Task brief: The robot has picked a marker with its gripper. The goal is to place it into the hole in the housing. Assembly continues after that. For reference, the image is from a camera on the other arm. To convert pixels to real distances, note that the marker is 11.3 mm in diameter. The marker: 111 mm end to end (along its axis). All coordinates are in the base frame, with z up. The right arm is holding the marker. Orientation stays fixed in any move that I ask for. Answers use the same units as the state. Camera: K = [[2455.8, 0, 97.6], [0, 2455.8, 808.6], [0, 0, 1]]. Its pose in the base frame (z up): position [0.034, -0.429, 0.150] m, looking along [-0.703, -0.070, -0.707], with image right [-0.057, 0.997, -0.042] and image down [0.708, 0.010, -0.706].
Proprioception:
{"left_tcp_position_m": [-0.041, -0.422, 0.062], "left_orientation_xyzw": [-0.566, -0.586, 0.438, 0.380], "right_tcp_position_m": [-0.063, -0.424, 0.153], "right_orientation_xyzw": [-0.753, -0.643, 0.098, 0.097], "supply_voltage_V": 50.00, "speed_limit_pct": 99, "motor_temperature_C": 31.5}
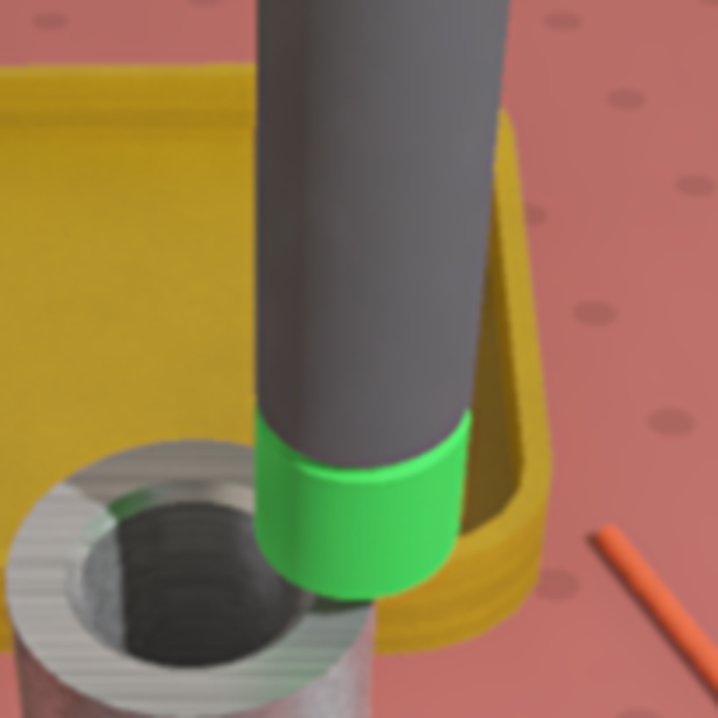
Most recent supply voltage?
50.00 V

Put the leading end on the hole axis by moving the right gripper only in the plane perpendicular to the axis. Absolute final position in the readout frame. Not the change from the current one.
[-0.062, -0.433, 0.153]

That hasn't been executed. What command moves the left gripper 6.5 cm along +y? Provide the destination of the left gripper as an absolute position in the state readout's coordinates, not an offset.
[-0.041, -0.357, 0.062]
